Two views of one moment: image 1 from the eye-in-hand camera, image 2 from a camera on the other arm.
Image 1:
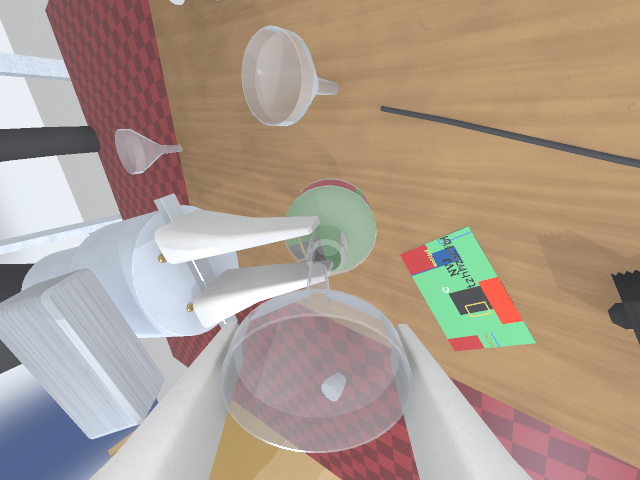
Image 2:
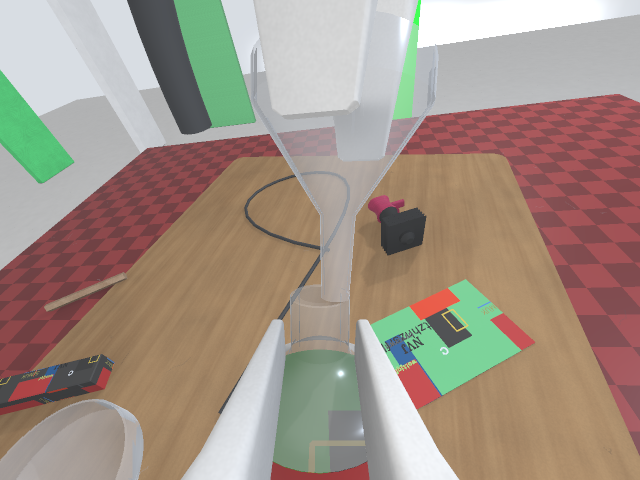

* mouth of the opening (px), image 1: x=326, y=258
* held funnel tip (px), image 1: x=318, y=270
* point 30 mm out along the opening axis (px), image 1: x=322, y=294
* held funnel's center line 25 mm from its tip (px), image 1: x=317, y=301
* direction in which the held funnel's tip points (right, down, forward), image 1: [0.00, -0.38, 0.93]
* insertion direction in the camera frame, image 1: [0.07, -0.38, 0.92]
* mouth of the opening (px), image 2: x=319, y=294
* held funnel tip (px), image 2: x=335, y=297
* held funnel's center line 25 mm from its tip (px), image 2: x=337, y=215
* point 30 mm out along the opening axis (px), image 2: x=319, y=201
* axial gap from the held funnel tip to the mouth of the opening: 1 mm
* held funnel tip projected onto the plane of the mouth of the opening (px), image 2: x=335, y=300
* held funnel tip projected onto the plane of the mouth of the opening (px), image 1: x=318, y=269
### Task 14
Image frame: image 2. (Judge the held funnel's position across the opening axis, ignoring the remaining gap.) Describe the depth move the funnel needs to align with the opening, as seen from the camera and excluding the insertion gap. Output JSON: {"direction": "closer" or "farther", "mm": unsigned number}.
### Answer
{"direction": "farther", "mm": 5}
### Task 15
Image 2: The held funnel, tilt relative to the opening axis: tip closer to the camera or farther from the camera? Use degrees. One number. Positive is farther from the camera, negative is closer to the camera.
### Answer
-4
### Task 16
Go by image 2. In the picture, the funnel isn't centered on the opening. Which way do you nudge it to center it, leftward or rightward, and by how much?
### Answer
Leftward, 5 mm
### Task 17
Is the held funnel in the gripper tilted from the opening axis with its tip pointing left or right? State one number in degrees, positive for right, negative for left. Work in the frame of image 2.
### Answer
-1
